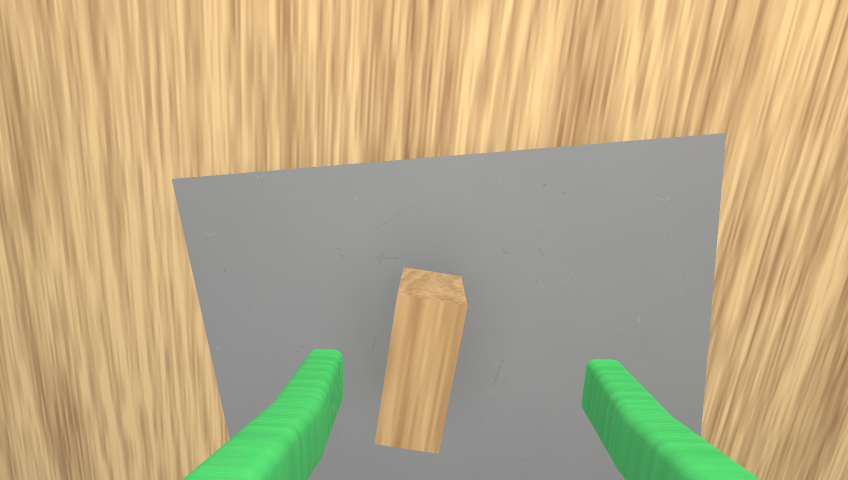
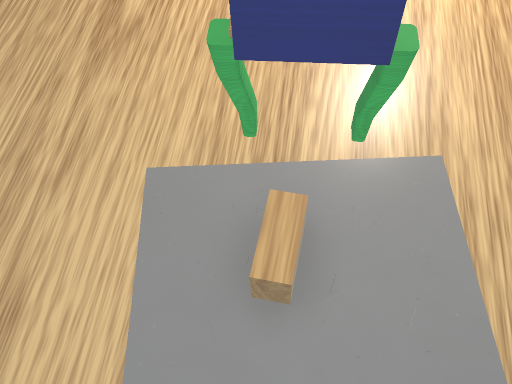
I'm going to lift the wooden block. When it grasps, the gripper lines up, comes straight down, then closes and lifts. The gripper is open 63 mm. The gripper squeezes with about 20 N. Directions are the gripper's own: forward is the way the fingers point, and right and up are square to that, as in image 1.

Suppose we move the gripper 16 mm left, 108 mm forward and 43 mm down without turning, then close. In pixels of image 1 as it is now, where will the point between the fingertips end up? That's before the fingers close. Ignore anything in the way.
[415, 338]

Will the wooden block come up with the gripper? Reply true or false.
true

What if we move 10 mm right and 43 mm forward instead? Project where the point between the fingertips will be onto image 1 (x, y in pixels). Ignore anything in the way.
[482, 315]

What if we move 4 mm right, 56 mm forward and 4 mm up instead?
[462, 292]

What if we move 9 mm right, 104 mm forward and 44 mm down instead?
[462, 343]

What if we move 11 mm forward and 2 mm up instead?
[460, 353]
